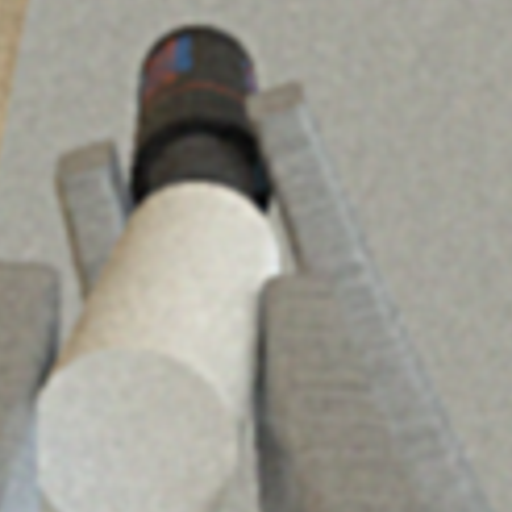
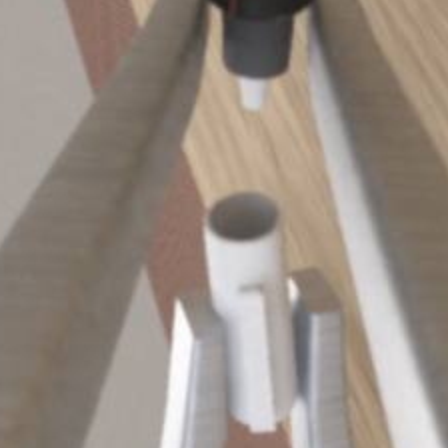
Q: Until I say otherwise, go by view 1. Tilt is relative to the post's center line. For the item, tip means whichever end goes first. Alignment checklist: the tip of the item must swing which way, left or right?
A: left
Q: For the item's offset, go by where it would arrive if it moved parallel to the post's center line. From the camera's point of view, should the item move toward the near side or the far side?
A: Toward the far side.
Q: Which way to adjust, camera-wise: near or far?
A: Far.
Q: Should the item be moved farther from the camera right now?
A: Yes
